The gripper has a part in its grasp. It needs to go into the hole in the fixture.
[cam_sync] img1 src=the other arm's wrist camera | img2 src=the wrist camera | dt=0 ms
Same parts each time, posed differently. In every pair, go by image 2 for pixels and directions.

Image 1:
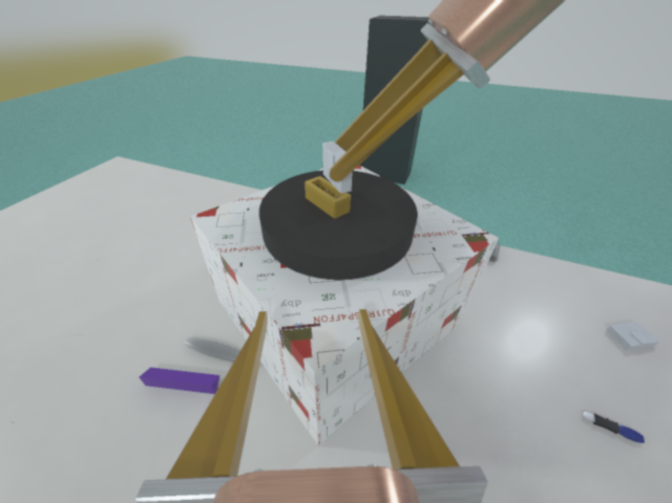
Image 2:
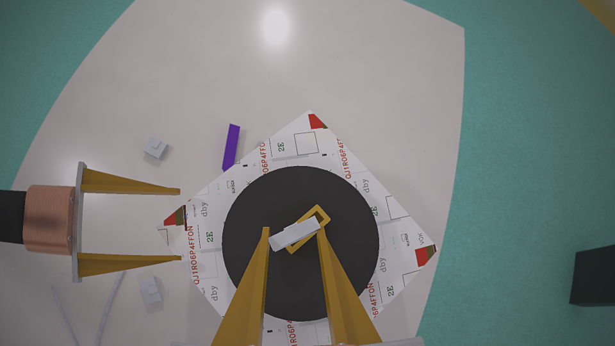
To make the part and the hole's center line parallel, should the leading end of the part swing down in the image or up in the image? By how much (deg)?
0°

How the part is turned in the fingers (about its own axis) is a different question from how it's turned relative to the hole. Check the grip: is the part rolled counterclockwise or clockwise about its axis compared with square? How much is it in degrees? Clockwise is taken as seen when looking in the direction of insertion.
counterclockwise, 25°

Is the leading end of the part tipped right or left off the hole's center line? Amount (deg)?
0°

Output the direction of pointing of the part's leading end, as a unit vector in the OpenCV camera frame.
[-0.08, 0.32, 0.94]

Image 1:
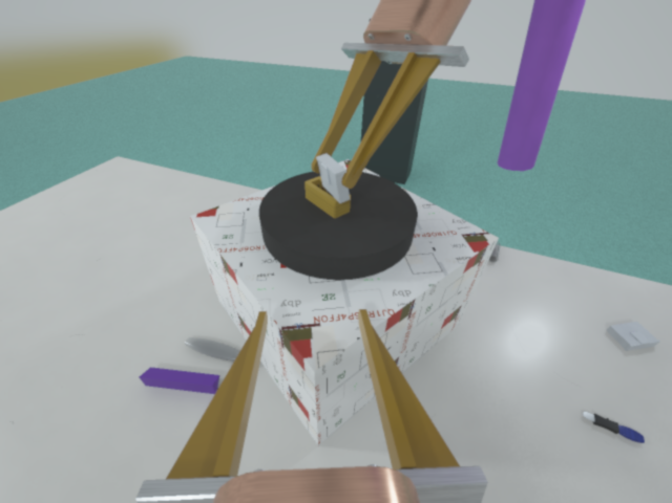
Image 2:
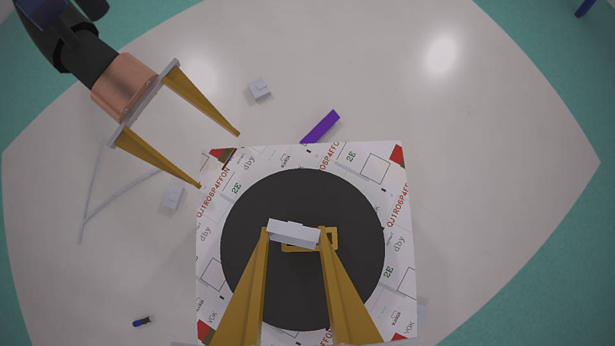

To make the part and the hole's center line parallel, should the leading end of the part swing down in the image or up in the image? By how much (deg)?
up, 9°

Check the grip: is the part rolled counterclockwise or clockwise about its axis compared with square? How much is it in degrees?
clockwise, 14°

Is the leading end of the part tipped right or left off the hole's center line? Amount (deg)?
left, 5°

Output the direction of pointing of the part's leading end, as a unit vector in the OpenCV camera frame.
[-0.04, 0.45, 0.89]
